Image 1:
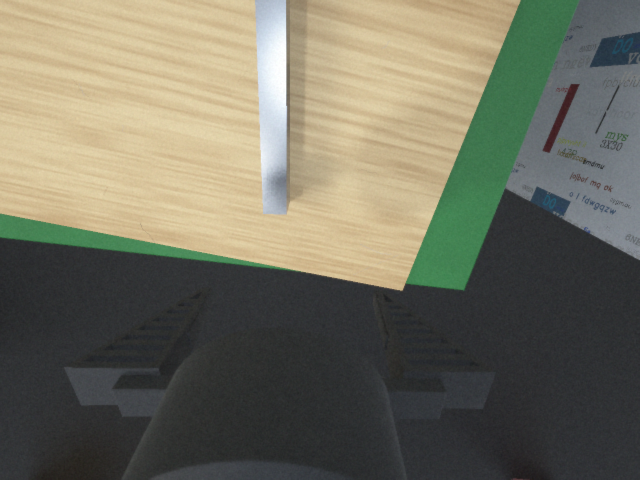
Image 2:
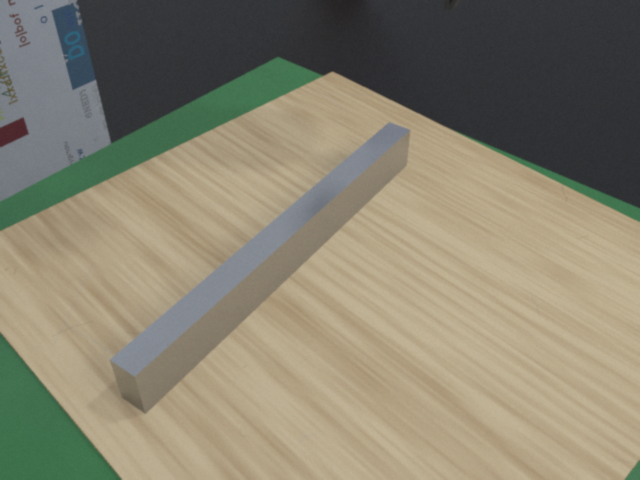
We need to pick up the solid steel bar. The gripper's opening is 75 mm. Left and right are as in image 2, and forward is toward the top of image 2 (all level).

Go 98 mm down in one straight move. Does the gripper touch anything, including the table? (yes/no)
no
